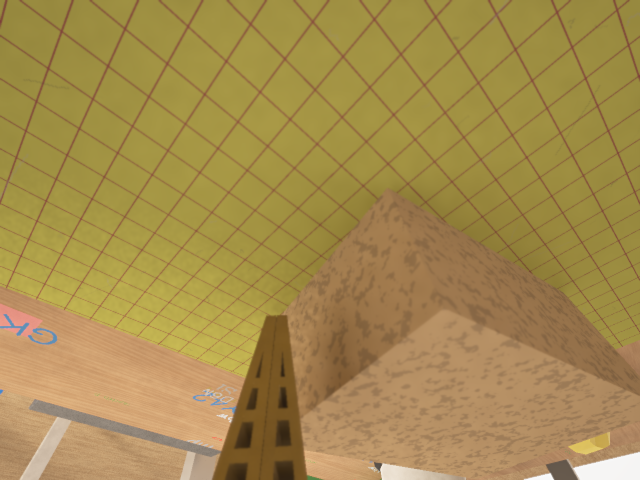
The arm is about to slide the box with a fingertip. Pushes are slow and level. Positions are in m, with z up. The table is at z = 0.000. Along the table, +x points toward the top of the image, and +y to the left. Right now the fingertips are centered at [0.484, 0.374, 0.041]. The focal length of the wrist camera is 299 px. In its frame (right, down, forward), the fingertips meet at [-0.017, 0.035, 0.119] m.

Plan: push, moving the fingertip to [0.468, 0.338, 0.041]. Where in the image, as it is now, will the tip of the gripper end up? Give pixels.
[366, 347]

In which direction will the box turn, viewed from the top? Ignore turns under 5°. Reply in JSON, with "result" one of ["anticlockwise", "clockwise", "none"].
{"result": "none"}

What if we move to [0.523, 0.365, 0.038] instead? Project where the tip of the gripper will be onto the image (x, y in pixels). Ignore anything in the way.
[299, 246]

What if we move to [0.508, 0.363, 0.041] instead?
[303, 284]

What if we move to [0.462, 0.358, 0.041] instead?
[318, 355]

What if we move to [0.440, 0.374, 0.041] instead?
[286, 381]
